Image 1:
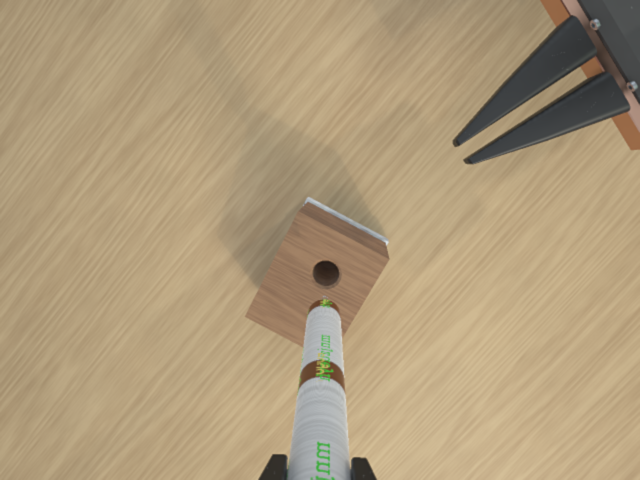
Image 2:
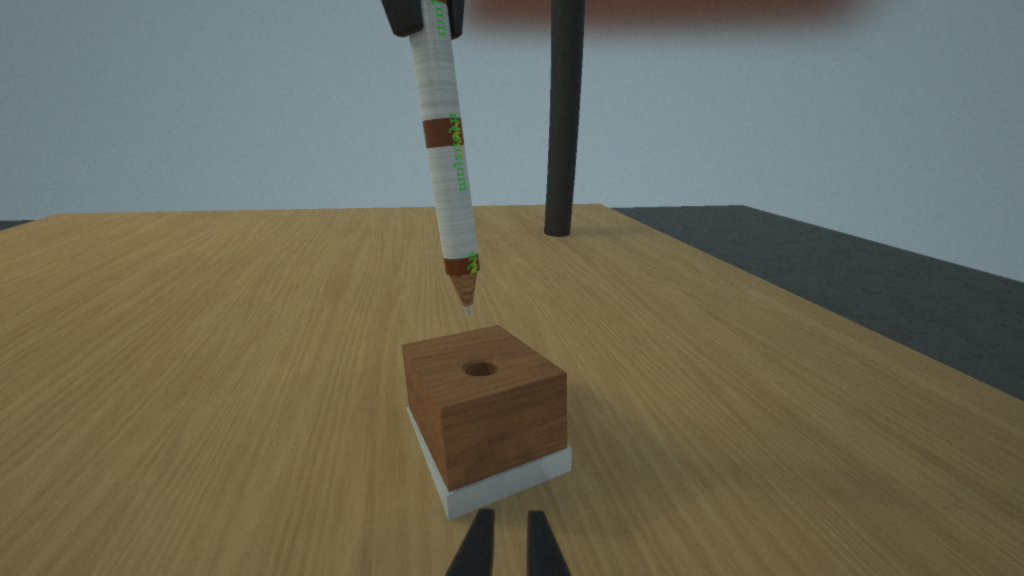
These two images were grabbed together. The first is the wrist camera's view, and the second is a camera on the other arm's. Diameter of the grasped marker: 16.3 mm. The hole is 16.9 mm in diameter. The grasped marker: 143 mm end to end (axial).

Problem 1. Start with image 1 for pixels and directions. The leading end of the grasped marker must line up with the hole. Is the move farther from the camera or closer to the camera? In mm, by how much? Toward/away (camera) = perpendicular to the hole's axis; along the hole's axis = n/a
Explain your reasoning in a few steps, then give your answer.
Image 1: leading end at (324,296), hole at (325,274)
Image 2: leading end at (469,315), hole at (481,366)
Let g be the gap along the axis, d the offset away from image 1's camera, and s the offset to the right in image 1
s ≈ 3.0 mm
In image 1 it looks 12.3 mm out along the axis: 0.33 g + 0.94 d - 0.02 s = 12.3
In image 2 it looks 25.1 mm out along the axis: 0.9 g + 0.36 d - 0.24 s = 25.1
Solving: g = 27.3 mm, d = 3.6 mm
Answer: Closer, 3.6 mm

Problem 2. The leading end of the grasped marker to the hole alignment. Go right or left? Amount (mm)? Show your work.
Leading end at (324,296), hole at (325,274)
Gap along the axis ≈ 27.2 mm
Pushed straight in, it lands at (328,280)
Its miss has a component of 4.8 px right
Scale that way ≈ 1.61 px/mm
Offset = 4.8 / 1.61 = 3.0 mm
Answer: Left, 3.0 mm

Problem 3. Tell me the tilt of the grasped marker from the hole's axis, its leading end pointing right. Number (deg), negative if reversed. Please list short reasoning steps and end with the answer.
Leading end at (324,296)
50 mm back along its center line: (323,341)
If it were straight, that would be at (313,340)
The difference has a component of 9.8 px right
At about 2.32 px/mm, that's 9.8 / 2.32 = 4.2 mm
Its back end leans asin(4.2 / 50) = 5° that way, so its leading end points left
Answer: -5
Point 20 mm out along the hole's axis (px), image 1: (322,285)
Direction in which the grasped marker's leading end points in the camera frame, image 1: [0.02, -0.24, 0.97]
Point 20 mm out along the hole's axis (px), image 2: (479,329)
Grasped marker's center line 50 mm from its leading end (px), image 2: (454,213)
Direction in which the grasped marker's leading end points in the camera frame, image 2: [0.10, 0.94, 0.32]
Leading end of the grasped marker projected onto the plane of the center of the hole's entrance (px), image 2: (472,366)

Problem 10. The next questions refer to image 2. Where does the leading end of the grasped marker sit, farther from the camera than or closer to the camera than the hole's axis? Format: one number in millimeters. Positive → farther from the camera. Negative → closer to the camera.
+1.3

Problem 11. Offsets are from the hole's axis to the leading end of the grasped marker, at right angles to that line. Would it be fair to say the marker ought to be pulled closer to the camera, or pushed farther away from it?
pulled

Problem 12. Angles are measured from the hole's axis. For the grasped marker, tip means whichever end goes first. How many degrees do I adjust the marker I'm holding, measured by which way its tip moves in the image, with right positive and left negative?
-4°

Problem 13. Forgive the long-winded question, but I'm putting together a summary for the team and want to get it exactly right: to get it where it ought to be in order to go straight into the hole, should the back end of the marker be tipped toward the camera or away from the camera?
Away

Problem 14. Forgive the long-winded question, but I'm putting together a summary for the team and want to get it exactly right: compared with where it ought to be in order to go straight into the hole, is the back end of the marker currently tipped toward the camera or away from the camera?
Toward
